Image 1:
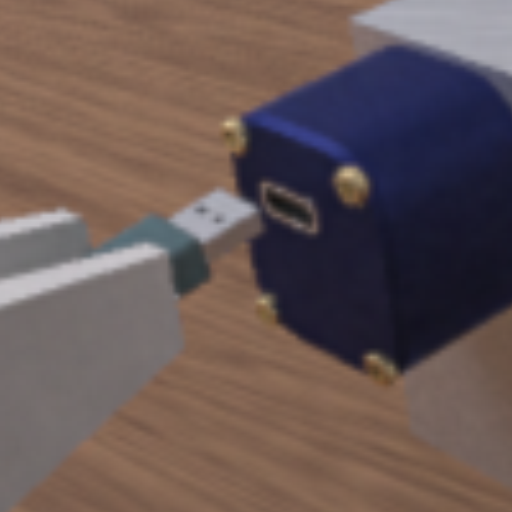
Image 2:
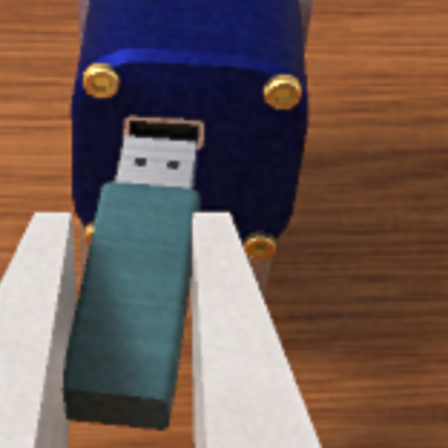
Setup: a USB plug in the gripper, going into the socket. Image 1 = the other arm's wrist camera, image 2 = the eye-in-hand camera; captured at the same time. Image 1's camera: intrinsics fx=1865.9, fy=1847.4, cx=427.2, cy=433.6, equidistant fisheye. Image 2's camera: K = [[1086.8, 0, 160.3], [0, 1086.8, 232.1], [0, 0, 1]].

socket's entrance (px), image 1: [289, 207]
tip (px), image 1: [242, 208]
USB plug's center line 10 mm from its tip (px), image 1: [193, 238]
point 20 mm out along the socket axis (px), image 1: [195, 257]
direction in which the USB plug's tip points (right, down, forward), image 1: [0.76, -0.54, 0.37]
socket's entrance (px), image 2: [163, 133]
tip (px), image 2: [161, 147]
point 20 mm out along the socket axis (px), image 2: [158, 210]
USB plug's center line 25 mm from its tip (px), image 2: [140, 265]
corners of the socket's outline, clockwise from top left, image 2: [129, 120], [199, 124], [198, 146], [128, 141]
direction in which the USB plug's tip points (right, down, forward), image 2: [0.13, -0.76, 0.63]
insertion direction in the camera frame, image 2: [0.05, -0.69, 0.73]
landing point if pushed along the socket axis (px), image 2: [163, 114]
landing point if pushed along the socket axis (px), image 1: [284, 186]

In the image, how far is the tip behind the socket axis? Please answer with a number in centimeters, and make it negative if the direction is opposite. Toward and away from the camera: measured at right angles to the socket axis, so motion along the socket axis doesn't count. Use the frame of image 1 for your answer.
-0.20

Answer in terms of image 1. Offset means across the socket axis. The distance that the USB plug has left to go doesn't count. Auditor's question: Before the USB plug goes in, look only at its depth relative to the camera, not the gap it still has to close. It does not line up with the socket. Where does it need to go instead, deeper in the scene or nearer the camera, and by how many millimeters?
Deeper in the scene, 2.0 mm

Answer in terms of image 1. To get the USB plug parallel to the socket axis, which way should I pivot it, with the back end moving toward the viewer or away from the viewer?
toward

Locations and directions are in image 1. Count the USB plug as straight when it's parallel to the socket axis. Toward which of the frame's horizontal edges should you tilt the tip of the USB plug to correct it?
Toward the bottom edge

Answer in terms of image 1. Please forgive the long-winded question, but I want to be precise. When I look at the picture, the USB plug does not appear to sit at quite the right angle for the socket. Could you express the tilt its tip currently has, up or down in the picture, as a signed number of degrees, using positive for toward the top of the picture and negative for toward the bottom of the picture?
+3°

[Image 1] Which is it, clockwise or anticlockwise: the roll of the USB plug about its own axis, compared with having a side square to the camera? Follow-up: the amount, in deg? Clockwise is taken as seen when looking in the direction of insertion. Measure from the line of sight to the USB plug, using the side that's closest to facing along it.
Unclear from this view: probably between 38° clockwise and 5° clockwise. I'd look again from closer, or from another side.

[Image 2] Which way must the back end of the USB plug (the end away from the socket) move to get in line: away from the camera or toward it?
Toward it

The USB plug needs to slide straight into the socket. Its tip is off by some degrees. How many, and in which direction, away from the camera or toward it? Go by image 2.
7 degrees, toward the camera.

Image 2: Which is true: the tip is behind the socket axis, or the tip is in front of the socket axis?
in front

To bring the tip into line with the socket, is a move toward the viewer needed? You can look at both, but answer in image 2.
no
